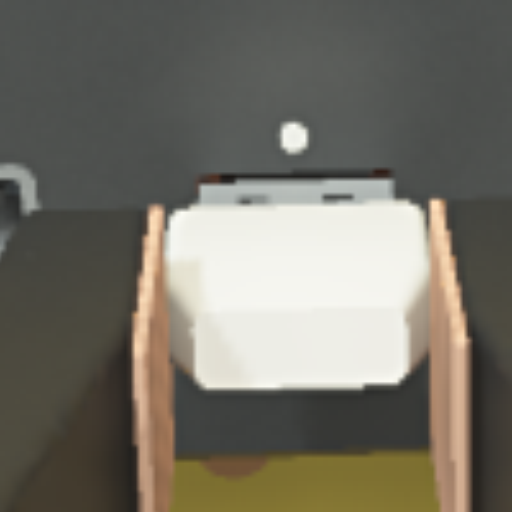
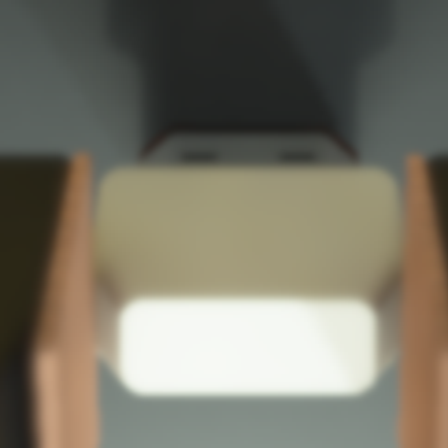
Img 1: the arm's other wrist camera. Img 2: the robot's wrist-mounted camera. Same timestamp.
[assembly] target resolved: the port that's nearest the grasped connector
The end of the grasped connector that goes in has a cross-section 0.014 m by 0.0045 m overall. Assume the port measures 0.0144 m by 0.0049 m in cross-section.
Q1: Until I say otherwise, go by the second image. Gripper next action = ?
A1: It's lined up and straight, so push it straight in.
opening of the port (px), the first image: (295, 203)
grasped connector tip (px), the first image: (295, 209)
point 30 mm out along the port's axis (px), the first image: (303, 358)
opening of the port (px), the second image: (248, 160)
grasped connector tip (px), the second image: (248, 166)
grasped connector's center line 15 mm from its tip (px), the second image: (248, 258)
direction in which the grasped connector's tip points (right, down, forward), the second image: [-0.01, -0.41, 0.91]
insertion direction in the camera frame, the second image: [0.00, -0.41, 0.91]
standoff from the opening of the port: 1.2 mm
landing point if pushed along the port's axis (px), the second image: (248, 160)
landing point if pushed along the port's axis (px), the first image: (295, 203)
